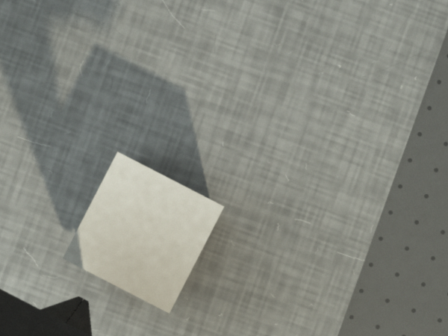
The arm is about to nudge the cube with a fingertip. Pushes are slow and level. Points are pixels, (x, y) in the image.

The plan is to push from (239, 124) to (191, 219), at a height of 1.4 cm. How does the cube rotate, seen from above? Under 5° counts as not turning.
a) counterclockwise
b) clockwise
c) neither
b
